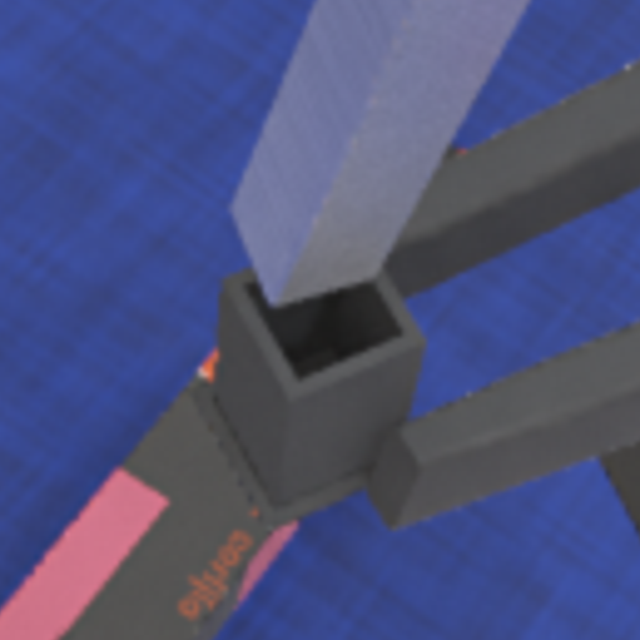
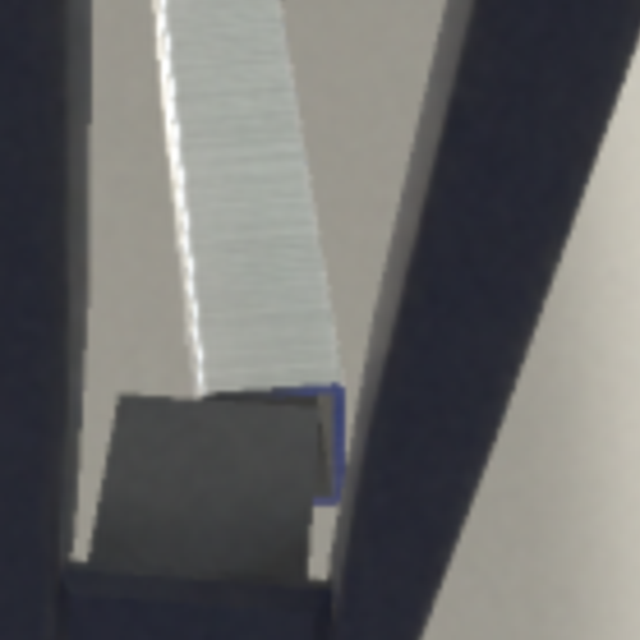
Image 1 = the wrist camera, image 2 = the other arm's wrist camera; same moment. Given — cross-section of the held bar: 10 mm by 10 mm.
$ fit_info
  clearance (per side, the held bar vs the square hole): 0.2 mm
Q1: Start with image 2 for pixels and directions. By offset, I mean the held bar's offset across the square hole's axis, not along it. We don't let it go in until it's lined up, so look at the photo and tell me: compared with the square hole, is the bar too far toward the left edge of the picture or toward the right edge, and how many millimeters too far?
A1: Toward the right edge, 3.7 mm
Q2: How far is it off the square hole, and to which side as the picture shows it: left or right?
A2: 3.7 mm to the right
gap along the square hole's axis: 0.0065 m
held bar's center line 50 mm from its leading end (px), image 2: [225, 84]
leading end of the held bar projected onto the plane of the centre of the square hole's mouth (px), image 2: [268, 500]
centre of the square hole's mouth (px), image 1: [324, 309]
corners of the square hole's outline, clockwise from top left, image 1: [242, 285], [349, 241], [405, 334], [297, 381]
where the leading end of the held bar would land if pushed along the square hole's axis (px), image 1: [299, 278]
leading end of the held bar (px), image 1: [304, 240]
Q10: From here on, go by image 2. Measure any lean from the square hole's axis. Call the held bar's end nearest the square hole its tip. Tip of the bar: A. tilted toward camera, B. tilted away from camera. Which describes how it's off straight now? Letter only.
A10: B
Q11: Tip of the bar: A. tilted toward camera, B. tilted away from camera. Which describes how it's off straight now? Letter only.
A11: B
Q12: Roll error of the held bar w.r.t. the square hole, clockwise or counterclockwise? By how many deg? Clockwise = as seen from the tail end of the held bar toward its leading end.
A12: clockwise, 5°
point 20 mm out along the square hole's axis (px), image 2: [231, 344]
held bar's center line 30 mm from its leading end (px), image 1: [388, 67]
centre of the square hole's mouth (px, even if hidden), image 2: [213, 490]
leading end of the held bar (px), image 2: [272, 450]
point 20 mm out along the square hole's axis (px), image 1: [342, 188]
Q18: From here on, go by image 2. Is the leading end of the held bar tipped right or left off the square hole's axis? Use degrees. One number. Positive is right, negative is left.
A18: +8
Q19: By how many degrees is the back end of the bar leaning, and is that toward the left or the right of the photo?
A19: 8°, toward the left.
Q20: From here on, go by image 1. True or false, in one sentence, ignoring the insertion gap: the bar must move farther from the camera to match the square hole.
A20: False, it must not move farther from the camera.
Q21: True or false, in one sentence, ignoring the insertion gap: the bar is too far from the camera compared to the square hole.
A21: True, it is too far from the camera.
